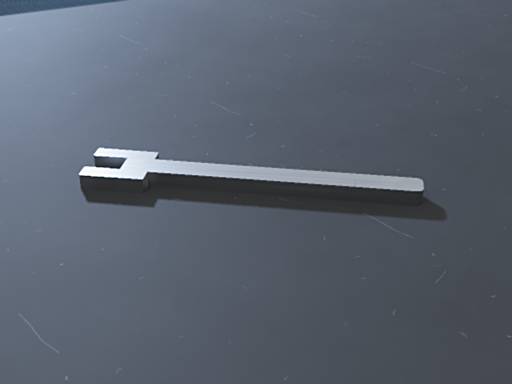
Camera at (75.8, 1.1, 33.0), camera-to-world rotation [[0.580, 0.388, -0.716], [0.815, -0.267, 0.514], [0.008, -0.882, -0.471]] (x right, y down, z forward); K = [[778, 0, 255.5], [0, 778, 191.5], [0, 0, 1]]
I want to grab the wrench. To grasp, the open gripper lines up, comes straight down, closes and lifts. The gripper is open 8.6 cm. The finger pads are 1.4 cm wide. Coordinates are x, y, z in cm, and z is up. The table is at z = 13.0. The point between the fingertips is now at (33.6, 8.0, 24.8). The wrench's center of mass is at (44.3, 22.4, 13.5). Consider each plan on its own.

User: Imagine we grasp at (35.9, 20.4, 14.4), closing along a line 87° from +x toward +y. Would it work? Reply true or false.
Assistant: false

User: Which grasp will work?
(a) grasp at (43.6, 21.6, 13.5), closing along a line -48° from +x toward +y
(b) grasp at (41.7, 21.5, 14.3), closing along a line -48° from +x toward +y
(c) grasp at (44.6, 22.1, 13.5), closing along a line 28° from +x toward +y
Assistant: (a)
